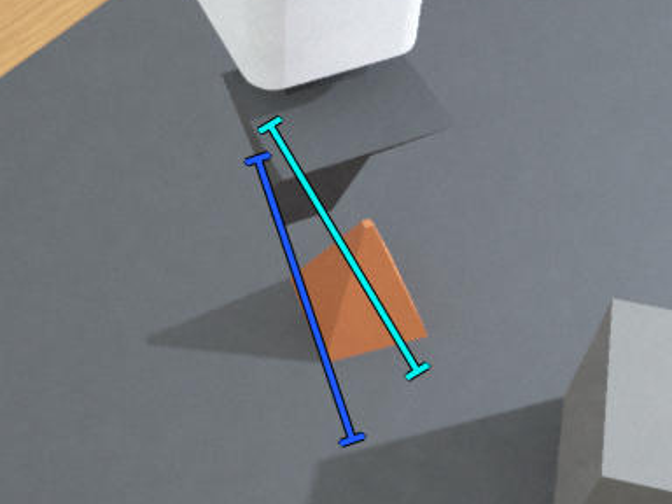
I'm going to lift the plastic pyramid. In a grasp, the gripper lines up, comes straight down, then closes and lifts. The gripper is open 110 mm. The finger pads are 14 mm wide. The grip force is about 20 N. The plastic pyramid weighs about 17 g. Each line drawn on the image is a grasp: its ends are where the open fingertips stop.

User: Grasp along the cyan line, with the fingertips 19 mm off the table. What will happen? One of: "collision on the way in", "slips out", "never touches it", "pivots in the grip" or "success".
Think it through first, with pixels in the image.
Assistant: Open fingertips: (270, 125) and (417, 371)
Way in: clear.
The fingers overlap it by 23 mm from their tips.
Width at the pads: 19 mm
Once gripped, the pads press on it about 20° from head-on.
Weight: about 17 g
Center of mass: (360, 285), 1 mm horizontally from the middle of where it's gripped
The pads can hold that.
Answer: success
